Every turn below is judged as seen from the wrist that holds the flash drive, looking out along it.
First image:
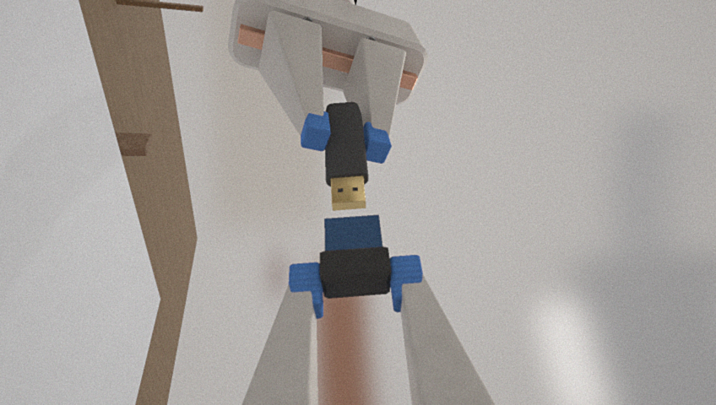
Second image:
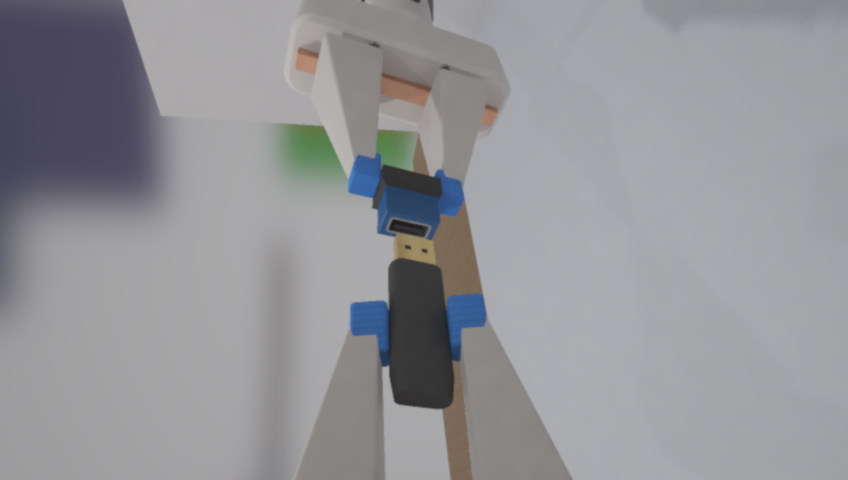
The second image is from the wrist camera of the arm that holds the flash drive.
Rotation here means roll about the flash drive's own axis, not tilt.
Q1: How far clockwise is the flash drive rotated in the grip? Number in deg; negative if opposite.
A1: 22
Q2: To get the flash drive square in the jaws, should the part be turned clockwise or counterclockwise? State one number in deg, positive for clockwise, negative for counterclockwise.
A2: -22
